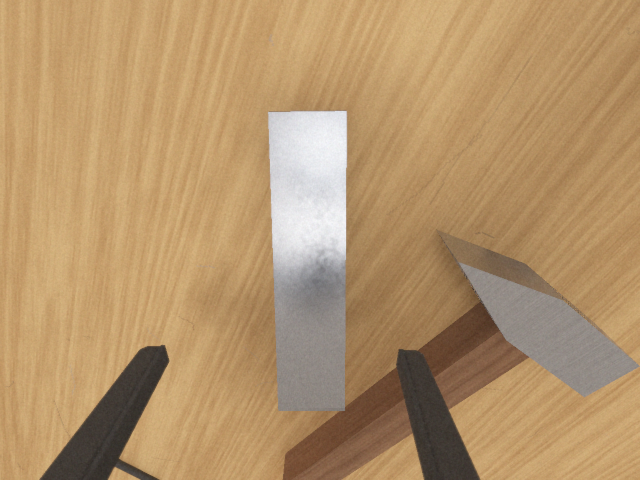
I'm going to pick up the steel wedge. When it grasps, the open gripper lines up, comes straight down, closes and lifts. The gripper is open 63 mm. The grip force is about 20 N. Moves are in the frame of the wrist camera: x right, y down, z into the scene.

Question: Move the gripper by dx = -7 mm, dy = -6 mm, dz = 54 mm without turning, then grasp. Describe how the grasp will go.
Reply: It's held firmly, and lifts cleanly.

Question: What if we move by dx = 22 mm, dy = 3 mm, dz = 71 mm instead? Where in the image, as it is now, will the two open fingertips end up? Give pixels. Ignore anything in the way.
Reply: (278, 308) and (407, 310)

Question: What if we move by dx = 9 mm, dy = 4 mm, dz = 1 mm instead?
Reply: (202, 366) and (428, 369)

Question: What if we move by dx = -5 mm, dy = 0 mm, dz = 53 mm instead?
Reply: (212, 310) and (356, 313)

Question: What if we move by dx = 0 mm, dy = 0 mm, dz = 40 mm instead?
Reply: (215, 317) and (373, 320)

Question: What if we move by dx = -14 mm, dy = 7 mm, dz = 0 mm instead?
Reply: (117, 379) and (346, 383)

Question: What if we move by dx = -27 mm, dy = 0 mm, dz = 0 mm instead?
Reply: (70, 352) and (299, 356)
